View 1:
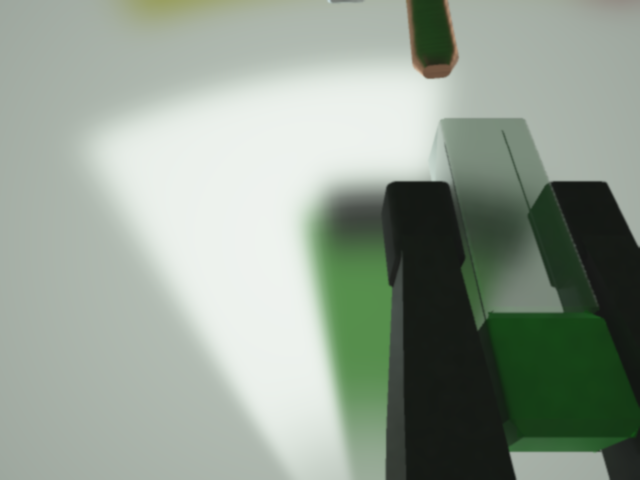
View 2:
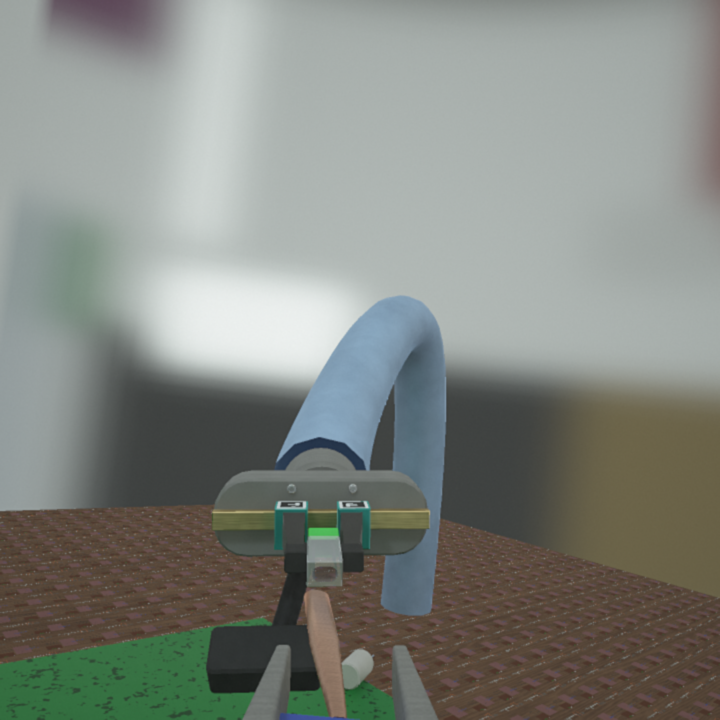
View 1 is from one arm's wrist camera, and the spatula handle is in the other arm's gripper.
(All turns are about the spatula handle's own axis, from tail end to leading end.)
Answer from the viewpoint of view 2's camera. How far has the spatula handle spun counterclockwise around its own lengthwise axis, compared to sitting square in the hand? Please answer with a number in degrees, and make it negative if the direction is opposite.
-9

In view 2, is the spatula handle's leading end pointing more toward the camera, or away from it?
Away

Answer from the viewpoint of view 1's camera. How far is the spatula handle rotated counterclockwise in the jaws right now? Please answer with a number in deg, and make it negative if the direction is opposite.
9
